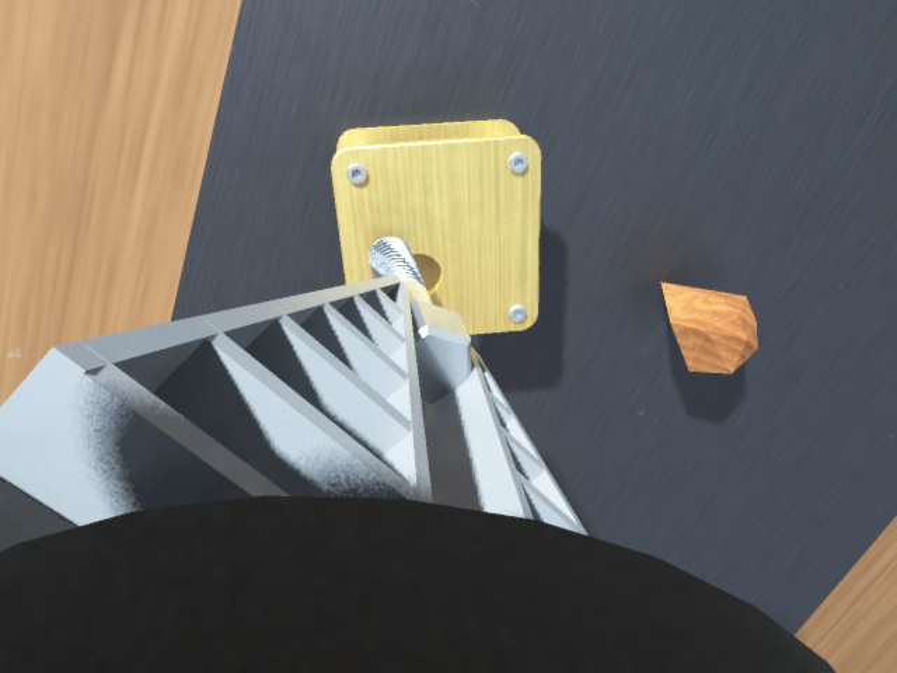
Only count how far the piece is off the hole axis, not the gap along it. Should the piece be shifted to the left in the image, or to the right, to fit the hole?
It should be shifted to the right.
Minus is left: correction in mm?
6.2 mm
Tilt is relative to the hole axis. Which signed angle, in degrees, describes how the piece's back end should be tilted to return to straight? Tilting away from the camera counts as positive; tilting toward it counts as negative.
-10°
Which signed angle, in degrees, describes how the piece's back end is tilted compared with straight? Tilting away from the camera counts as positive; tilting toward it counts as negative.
+10°
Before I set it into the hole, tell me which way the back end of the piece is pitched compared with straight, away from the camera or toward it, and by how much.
Away from the camera by 10°
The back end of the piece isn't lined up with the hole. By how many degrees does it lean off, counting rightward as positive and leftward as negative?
+7°
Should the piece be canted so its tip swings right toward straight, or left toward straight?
Right
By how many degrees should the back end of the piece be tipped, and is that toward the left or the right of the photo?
7°, toward the left.
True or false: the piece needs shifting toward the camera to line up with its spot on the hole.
False
